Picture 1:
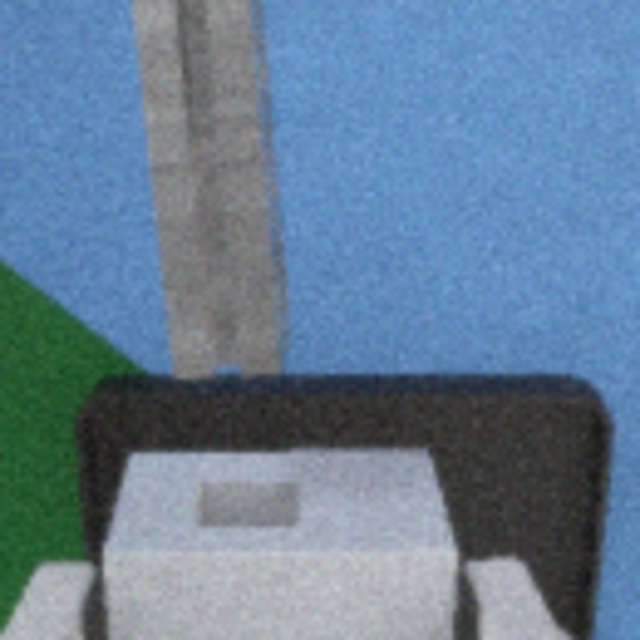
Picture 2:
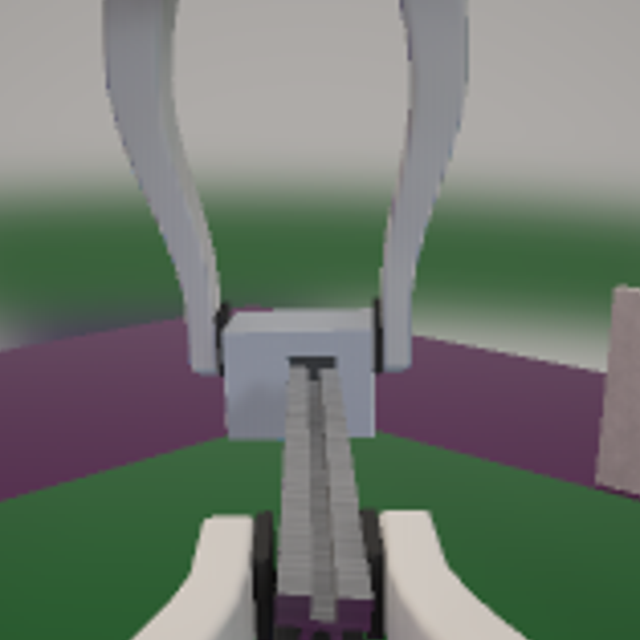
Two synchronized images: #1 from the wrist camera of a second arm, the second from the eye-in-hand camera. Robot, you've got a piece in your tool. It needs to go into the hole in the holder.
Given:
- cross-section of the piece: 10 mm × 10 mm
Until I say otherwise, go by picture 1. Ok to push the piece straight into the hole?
Not yet. Swing the piece's back end 4° to the right, pivoting on its tip. Twist it 6° anticlockwise, as seen from its back end. Move the piece 0.9 mm to the right and 1.5 mm away from the viewer. Then guide it straight in.
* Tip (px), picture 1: [235, 357]
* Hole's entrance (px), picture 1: [247, 503]
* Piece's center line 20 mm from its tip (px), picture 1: [214, 150]
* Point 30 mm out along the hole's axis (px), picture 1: [242, 208]
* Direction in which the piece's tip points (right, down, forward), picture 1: [0.08, 0.91, 0.40]
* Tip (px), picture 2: [312, 391]
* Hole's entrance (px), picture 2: [313, 379]
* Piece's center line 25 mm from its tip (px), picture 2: [313, 423]
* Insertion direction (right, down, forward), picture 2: [0.07, -0.31, 0.95]
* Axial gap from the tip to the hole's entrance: 15.9 mm
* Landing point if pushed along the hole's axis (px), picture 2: [316, 372]
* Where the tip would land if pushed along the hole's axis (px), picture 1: [238, 509]
